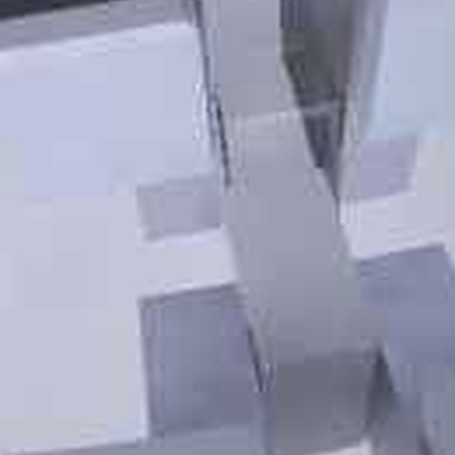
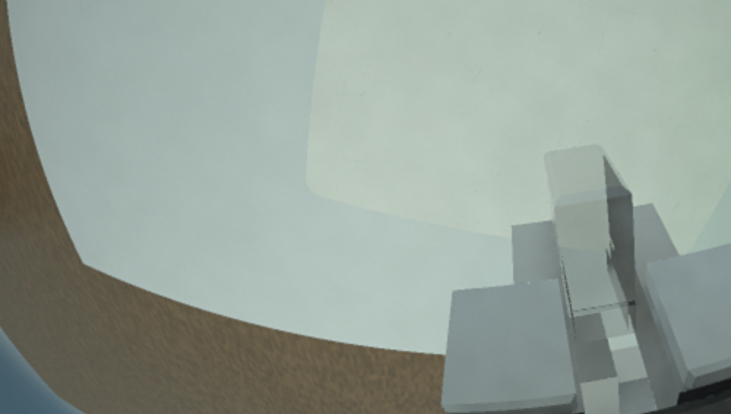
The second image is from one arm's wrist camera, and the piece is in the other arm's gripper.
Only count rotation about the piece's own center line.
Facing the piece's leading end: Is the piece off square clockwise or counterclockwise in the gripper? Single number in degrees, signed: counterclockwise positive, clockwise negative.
0
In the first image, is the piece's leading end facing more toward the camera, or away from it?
away
